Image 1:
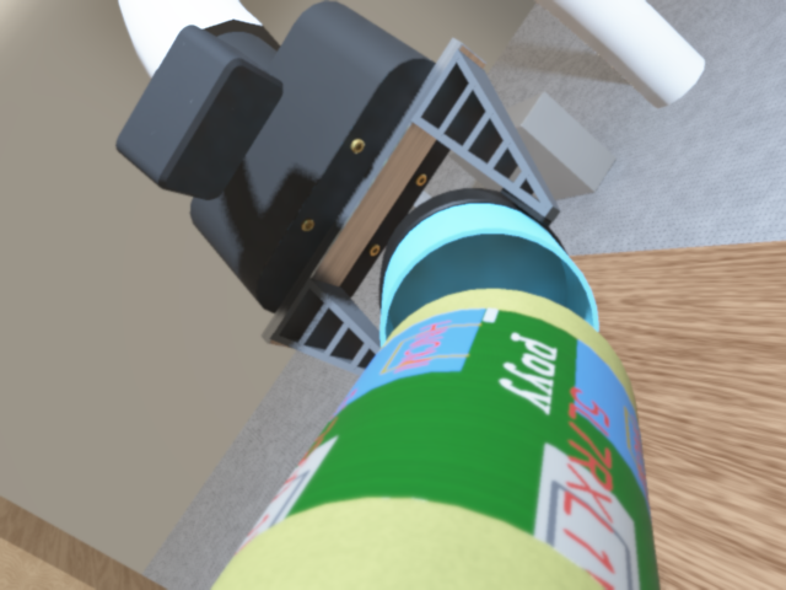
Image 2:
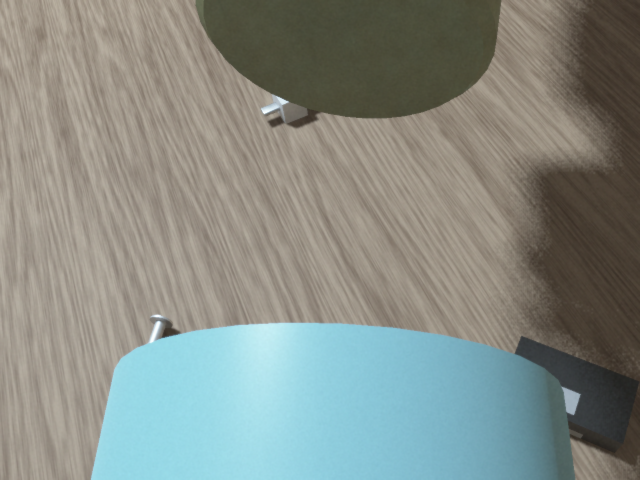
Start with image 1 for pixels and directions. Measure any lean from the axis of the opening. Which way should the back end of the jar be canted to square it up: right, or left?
It should be canted right.

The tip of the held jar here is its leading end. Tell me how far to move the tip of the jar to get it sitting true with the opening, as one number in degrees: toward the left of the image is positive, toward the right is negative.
13°

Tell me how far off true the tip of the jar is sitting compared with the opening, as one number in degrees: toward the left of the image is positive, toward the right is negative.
-13°

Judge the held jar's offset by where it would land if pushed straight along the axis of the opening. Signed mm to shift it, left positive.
-3.4 mm

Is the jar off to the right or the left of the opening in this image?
The left

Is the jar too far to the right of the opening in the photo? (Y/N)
N

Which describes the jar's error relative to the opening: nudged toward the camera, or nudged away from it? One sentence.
It's nudged toward the camera.

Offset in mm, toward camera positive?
7.1 mm

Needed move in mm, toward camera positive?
-7.1 mm
